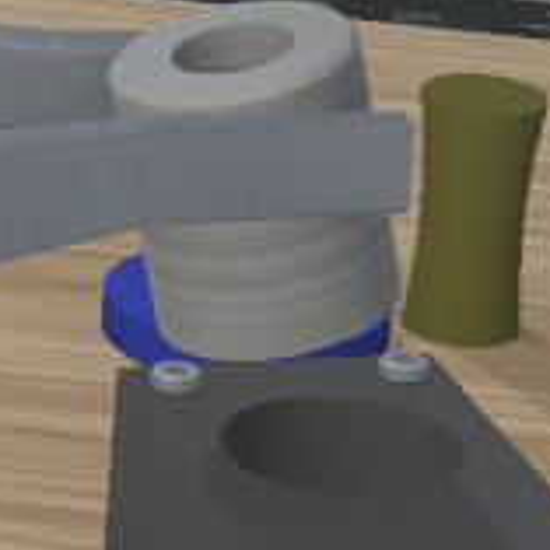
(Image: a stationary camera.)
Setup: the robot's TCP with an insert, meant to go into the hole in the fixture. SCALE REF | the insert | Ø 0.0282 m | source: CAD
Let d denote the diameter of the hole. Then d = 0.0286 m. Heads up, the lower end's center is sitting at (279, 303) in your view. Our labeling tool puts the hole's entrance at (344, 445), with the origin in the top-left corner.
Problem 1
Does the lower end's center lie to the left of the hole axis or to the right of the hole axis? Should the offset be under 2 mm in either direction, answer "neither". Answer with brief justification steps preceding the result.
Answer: Lower end at (279, 303), hole at (344, 445)
Gap along the axis ≈ 15.9 mm
Pushed straight in, it lands at (268, 431)
Its miss has a component of 76.7 px to the left
Scale that way ≈ 8.73 px/mm
Offset = 76.7 / 8.73 = 8.8 mm
Answer: Left
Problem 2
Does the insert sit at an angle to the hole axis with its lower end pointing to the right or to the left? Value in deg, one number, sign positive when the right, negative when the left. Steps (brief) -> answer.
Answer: Lower end at (279, 303)
30 mm back along its center line: (235, 61)
If it were straight, that would be at (302, 52)
The difference has a component of 65.4 px to the left
At about 9.05 px/mm, that's 65.4 / 9.05 = 7.2 mm
Its top leans asin(7.2 / 30) = 14° that way, so its lower end points to the right
Answer: +14
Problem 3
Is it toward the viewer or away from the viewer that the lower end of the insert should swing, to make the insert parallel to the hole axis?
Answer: Toward
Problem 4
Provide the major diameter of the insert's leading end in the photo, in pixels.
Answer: 246 px
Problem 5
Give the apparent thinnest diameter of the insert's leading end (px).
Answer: 106 px
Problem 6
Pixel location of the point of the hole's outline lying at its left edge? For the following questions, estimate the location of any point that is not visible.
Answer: (219, 434)
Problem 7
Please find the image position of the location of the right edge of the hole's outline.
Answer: (467, 457)
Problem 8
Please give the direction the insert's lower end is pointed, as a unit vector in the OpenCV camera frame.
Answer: [0.14, 0.88, 0.45]
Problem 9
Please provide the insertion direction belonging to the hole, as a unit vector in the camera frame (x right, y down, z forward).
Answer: [-0.11, 0.92, 0.37]
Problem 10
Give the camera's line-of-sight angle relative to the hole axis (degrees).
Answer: 67°
